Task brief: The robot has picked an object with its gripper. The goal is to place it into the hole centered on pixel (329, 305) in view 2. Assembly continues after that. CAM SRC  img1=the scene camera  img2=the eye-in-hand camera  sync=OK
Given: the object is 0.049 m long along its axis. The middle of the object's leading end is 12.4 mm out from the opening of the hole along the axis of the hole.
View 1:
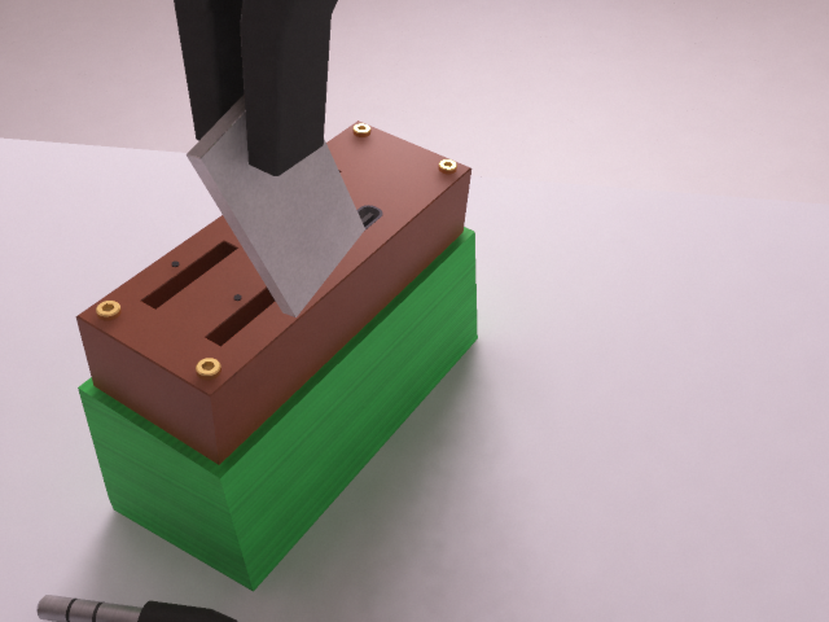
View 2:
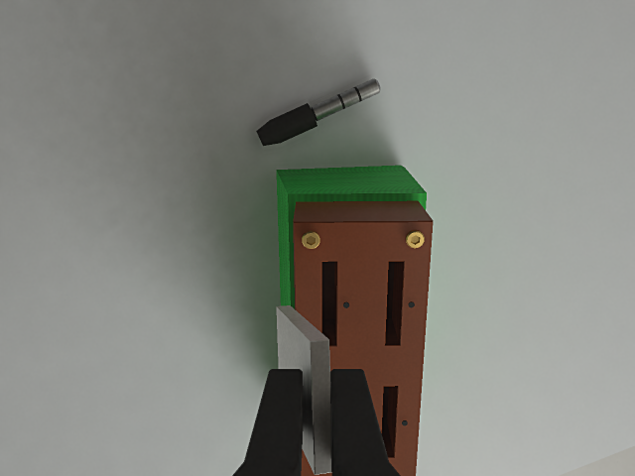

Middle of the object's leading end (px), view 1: [325, 270]
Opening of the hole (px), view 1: [254, 307]
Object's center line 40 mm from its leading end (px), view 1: [258, 143]
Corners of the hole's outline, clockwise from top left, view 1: [205, 337], [285, 272], [300, 279], [220, 345]
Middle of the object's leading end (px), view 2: [284, 353]
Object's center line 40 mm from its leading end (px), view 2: [312, 394]
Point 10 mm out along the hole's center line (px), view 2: [330, 319]
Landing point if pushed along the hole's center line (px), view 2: [286, 333]
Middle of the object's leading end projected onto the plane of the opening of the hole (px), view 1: [325, 308]
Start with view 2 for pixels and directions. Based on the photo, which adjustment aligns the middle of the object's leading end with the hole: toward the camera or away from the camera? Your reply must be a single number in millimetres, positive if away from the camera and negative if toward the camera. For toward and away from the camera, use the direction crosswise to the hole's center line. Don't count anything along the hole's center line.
-10.9
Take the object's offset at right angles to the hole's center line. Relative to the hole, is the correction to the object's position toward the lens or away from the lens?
Toward the lens
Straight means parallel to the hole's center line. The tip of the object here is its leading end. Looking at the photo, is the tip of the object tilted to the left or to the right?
To the left.
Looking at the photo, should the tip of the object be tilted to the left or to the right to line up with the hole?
To the right.
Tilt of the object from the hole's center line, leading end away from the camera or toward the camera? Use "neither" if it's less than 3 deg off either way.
Away
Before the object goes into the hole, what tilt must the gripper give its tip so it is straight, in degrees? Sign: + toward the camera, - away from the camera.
+17.1°
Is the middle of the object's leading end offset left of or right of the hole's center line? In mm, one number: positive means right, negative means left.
-13.6
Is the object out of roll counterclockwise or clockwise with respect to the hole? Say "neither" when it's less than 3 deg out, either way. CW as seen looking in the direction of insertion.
neither
